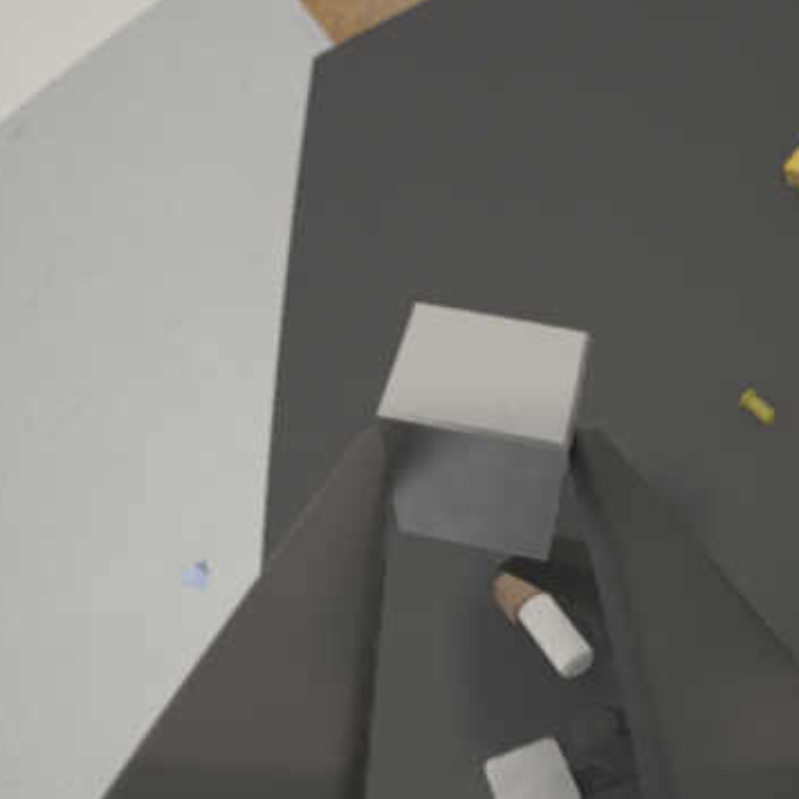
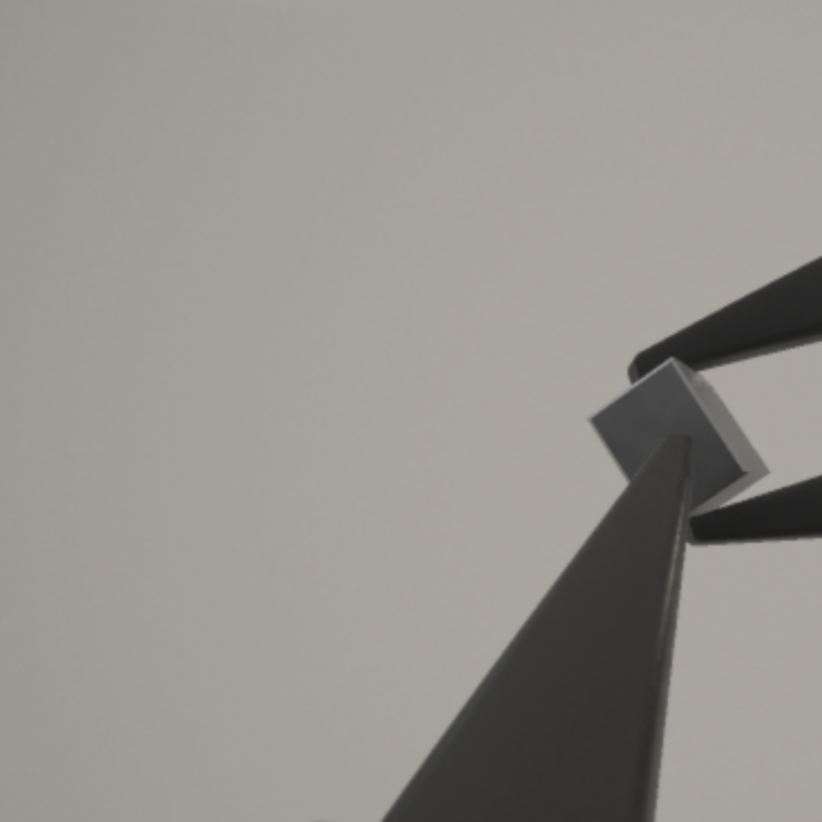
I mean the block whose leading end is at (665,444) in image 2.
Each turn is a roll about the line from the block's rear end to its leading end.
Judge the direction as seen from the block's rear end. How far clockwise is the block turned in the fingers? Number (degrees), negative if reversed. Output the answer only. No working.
14
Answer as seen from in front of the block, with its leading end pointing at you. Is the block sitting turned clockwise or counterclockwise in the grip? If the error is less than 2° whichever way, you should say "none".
counterclockwise
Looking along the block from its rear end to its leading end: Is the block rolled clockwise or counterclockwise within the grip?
clockwise
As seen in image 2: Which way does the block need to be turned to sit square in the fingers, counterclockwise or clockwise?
clockwise
